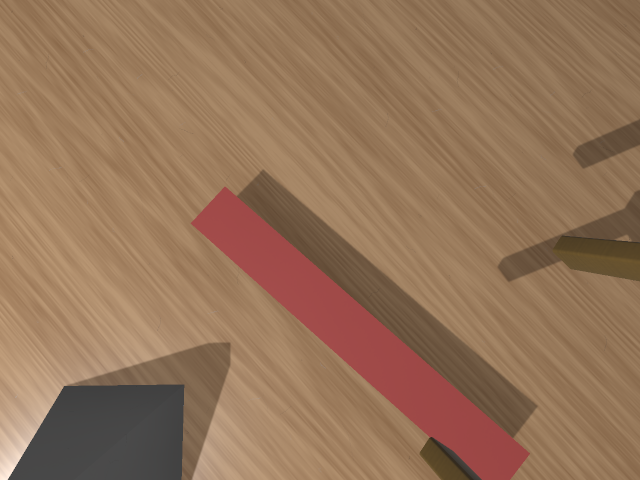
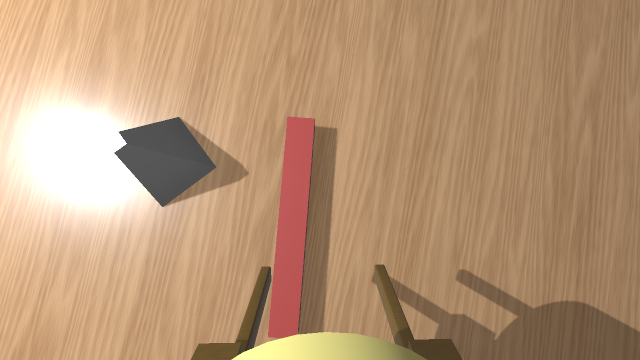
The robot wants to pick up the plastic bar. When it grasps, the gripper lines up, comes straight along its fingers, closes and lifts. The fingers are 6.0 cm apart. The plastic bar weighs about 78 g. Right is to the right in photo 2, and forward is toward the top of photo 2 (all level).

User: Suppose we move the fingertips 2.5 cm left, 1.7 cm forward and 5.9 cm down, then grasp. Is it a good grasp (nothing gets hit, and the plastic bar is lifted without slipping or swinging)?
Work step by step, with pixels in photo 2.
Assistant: Open fingertips: (250, 235) and (328, 234)
Their height above the table: 2.6 cm
Way in: clear.
Between the pads: nothing. They close 0.2 cm short of it.
Answer: No.

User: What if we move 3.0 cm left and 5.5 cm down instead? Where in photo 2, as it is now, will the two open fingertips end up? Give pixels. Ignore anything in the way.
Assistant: (242, 259) and (321, 258)

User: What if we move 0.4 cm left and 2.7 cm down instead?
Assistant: (272, 265) and (362, 264)

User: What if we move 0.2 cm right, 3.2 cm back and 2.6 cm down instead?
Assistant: (279, 315) and (371, 314)

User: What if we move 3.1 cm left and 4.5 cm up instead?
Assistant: (184, 293) and (321, 290)
